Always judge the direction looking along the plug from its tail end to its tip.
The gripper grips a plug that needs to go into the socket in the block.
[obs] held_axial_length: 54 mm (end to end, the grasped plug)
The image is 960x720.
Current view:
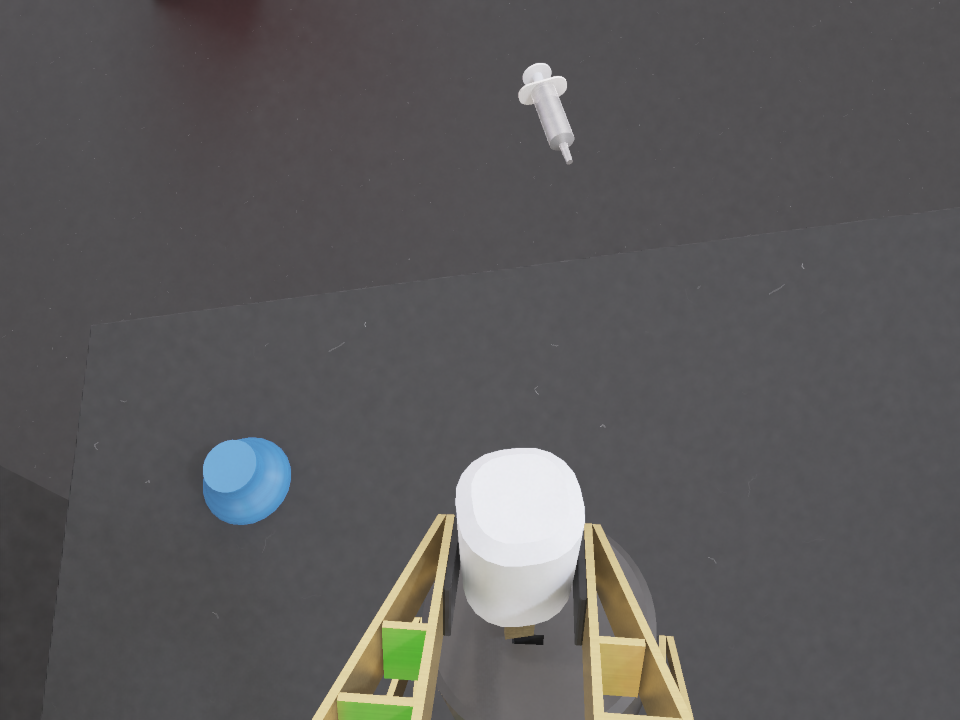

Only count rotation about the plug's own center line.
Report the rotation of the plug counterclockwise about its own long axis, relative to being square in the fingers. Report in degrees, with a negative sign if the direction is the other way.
12
